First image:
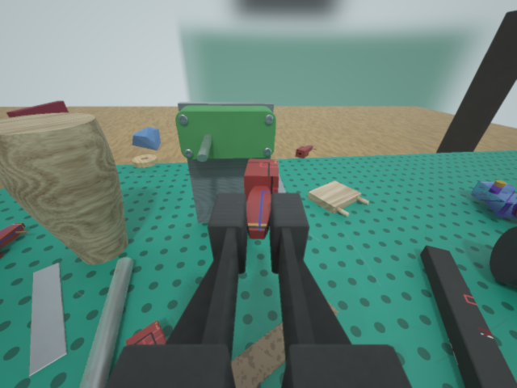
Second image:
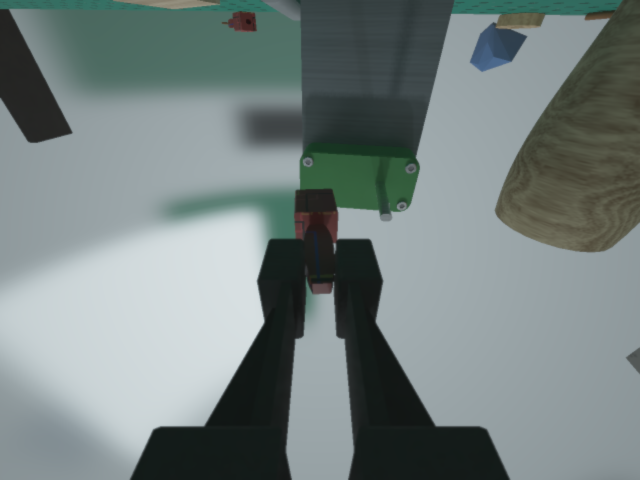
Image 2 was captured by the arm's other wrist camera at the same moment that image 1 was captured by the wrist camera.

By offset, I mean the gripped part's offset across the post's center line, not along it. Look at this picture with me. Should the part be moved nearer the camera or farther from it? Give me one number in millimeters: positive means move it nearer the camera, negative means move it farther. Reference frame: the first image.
+6.1 mm
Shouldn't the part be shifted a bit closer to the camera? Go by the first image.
Yes
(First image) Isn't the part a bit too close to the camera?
No
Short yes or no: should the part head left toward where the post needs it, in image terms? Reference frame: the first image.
Yes
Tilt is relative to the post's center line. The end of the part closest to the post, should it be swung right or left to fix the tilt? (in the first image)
It should be swung left.
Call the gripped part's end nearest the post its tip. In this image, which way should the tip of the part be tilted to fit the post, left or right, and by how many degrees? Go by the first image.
Left, 10 degrees
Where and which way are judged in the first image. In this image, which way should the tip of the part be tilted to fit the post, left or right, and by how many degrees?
Left, 10 degrees
